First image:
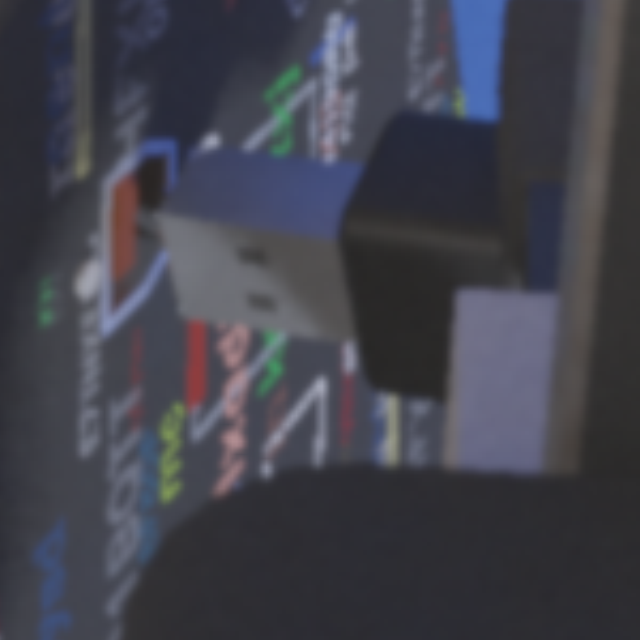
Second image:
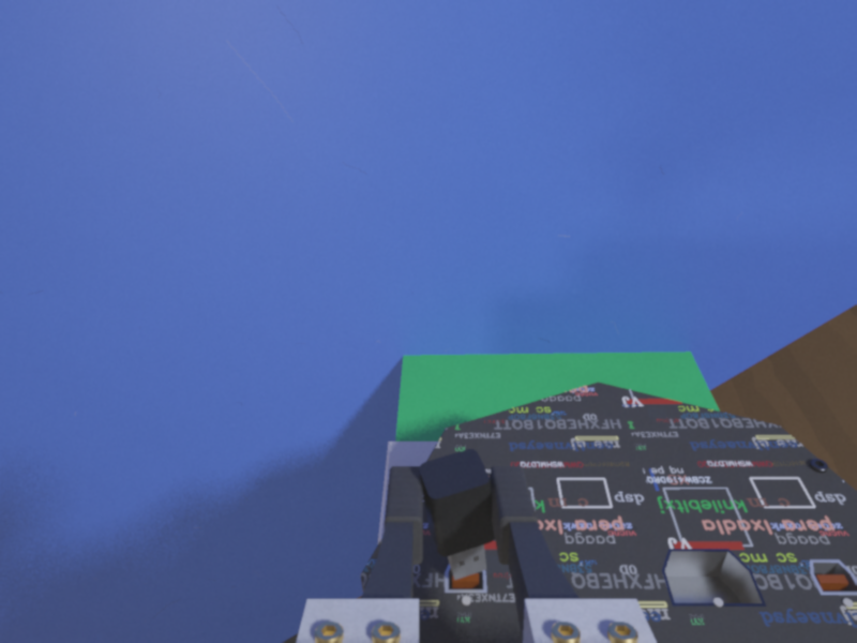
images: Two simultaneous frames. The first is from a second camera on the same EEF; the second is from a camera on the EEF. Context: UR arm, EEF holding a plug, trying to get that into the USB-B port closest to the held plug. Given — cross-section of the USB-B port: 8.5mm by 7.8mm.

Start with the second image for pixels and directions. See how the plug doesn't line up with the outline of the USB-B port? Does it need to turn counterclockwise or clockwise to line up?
clockwise
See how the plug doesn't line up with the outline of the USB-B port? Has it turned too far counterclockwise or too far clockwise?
counterclockwise
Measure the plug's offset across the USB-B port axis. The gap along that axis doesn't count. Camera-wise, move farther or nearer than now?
Nearer
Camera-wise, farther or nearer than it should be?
Farther
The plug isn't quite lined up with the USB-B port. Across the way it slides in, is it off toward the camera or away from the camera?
away
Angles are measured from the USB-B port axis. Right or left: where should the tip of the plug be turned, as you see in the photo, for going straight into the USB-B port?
left
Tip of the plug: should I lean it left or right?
Left.
